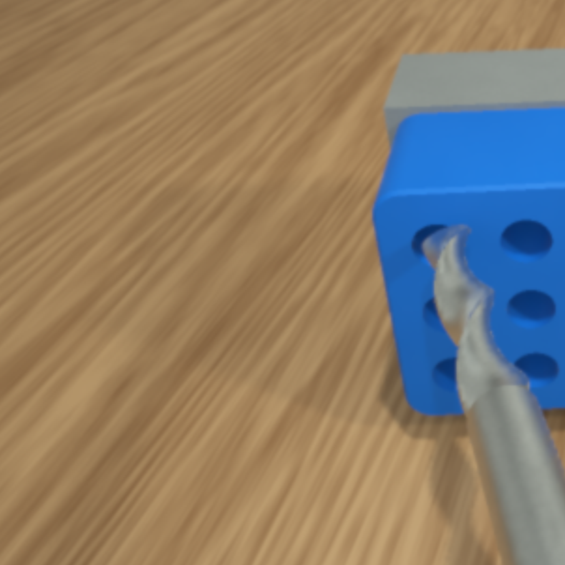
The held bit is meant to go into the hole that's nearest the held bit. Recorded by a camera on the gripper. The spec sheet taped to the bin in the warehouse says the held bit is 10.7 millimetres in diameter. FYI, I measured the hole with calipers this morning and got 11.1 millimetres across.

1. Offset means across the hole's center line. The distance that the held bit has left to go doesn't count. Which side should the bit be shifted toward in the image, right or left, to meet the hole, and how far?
Left, 1.4 mm

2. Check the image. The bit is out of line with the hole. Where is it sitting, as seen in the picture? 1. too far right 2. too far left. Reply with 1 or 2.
1

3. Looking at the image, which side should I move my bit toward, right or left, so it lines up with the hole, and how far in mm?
Left, 1.4 mm

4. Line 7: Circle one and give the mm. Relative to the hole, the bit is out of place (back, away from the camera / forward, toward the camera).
Forward, toward the camera, 4.2 mm

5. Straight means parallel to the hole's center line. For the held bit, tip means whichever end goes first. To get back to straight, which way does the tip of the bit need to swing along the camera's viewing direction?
Toward the camera

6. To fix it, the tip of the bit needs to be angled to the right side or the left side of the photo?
It needs to be angled to the right side.
